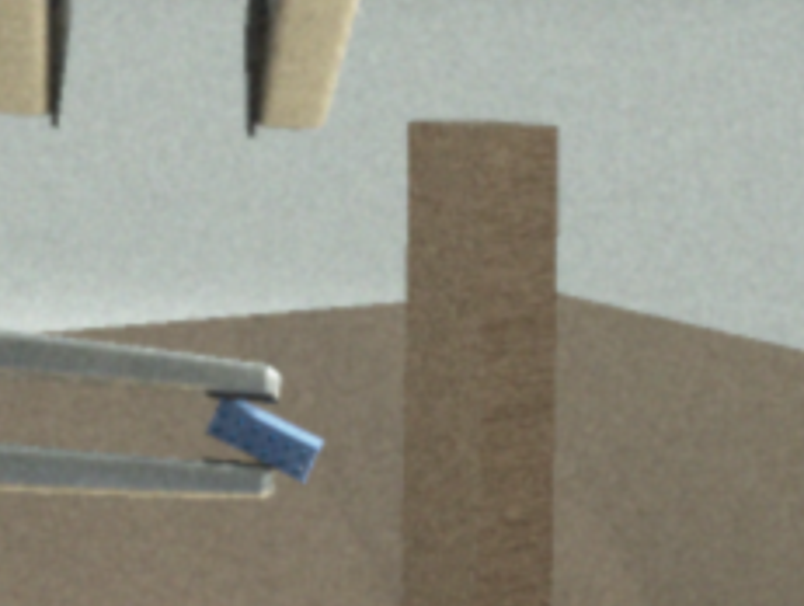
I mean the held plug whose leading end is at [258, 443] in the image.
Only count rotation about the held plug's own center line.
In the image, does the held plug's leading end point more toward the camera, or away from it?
toward
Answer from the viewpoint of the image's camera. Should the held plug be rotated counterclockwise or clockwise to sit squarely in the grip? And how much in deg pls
counterclockwise, 22 degrees
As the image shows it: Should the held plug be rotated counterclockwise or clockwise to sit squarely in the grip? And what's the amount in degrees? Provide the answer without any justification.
counterclockwise, 22 degrees
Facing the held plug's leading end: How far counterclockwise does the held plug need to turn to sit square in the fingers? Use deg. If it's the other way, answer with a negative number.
+22
